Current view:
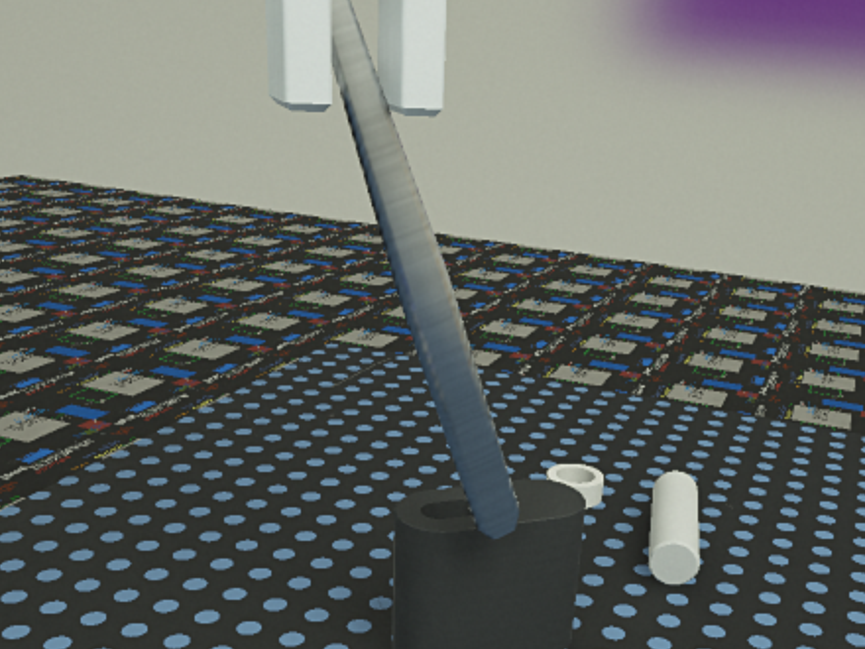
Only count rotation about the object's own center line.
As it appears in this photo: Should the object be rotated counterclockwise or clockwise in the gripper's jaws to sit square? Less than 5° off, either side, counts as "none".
none
